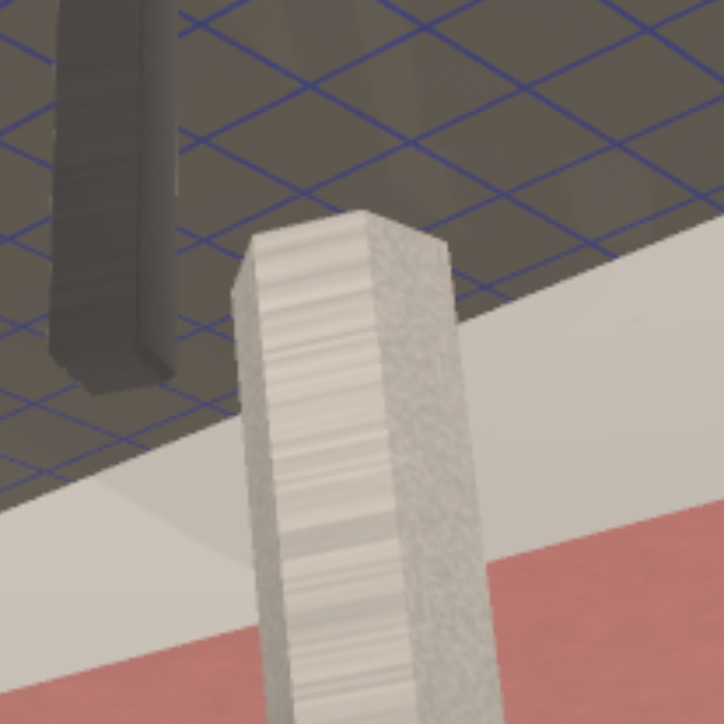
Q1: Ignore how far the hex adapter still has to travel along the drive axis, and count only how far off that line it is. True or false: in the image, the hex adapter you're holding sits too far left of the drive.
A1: False
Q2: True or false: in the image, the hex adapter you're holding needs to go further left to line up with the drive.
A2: True
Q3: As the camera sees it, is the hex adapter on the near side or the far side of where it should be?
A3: the near side
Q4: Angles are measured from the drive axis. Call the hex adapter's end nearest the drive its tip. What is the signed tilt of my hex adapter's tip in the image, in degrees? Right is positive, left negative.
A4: -4.1°
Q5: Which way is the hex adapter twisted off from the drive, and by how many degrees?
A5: Clockwise, 3.9°
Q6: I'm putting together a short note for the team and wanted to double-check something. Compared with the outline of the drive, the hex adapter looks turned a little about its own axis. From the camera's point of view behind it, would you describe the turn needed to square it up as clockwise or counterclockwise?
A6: Counterclockwise
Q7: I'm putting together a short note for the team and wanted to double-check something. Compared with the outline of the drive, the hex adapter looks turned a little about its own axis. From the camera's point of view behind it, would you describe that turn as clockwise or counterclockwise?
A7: Clockwise
